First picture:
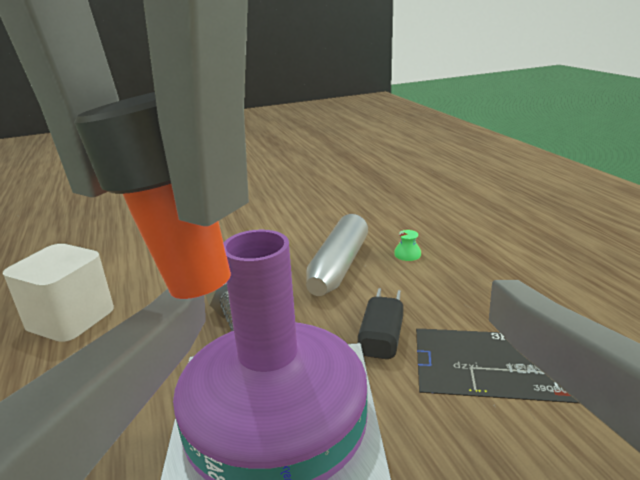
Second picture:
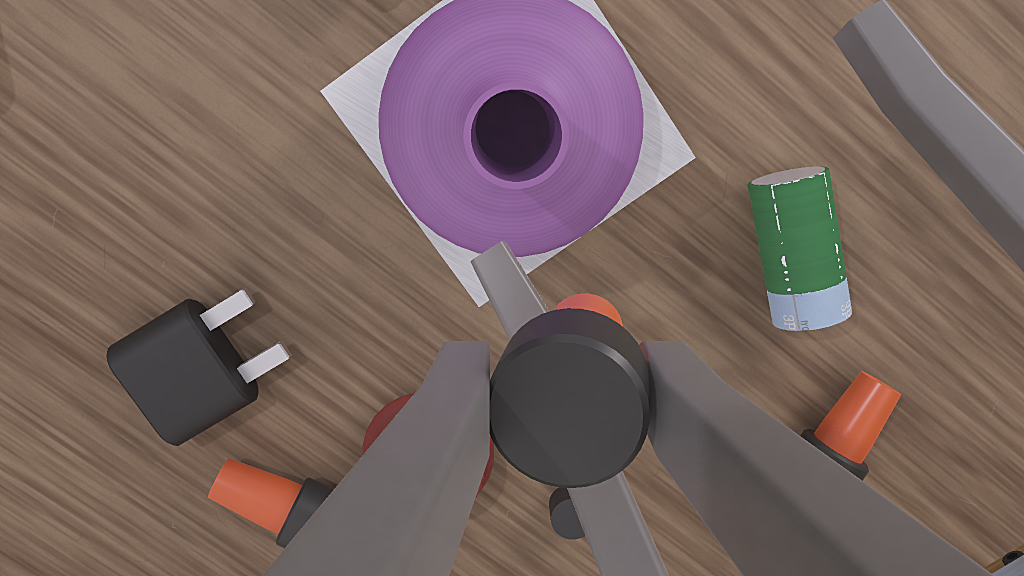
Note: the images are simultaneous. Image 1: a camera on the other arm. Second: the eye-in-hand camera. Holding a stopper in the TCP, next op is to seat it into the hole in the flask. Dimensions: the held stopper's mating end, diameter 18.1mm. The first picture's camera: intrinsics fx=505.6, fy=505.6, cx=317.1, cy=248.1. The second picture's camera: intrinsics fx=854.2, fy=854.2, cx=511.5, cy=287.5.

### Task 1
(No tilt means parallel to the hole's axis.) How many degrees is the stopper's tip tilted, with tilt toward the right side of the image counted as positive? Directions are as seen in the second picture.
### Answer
10°
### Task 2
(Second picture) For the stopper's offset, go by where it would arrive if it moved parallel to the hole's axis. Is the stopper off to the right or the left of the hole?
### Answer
It's off to the right.
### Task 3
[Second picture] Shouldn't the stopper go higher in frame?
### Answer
Yes
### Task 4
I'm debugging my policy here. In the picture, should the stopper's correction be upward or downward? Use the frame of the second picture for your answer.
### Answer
Upward
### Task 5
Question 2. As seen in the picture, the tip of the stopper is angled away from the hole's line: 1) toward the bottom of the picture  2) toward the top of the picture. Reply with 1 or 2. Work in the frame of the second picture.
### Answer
2
